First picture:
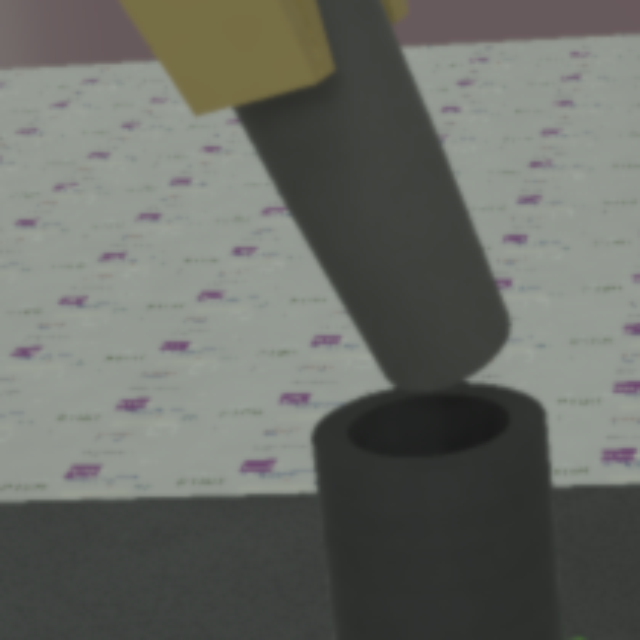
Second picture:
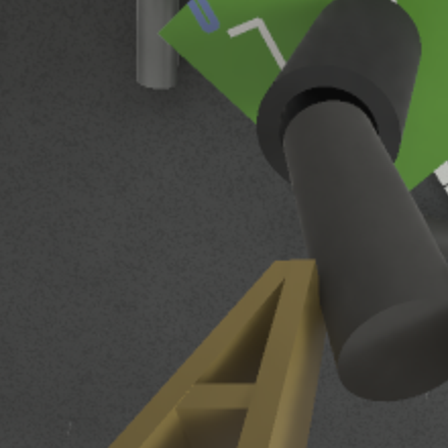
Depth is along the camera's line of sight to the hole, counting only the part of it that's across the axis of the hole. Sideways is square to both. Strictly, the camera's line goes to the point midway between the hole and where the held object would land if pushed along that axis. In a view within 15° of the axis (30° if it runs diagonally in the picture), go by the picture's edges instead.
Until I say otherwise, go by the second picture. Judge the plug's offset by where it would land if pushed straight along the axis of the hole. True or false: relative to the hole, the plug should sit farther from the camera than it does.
True
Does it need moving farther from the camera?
Yes.
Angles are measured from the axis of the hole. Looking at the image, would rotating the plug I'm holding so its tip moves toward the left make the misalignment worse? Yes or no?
Yes
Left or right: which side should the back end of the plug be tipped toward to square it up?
Left
